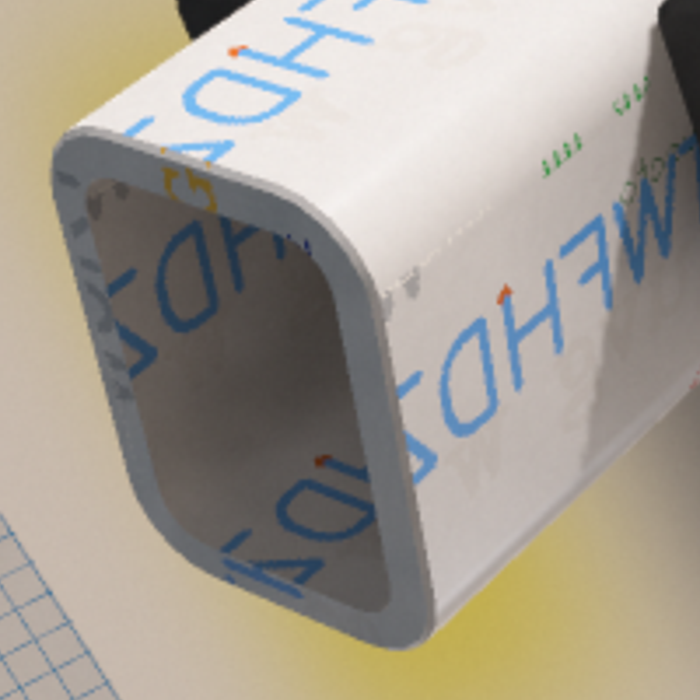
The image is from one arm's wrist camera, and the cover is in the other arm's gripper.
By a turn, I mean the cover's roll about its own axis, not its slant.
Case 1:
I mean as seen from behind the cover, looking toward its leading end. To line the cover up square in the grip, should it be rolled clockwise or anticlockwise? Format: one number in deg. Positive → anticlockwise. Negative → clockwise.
-12
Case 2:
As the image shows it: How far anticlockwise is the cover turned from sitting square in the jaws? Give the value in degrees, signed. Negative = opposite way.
-12
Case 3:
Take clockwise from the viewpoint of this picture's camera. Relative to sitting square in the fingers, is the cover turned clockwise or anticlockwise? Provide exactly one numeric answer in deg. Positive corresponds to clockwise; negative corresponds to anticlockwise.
12
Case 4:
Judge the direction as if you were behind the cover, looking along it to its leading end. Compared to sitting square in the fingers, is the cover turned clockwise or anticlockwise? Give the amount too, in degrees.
12° anticlockwise
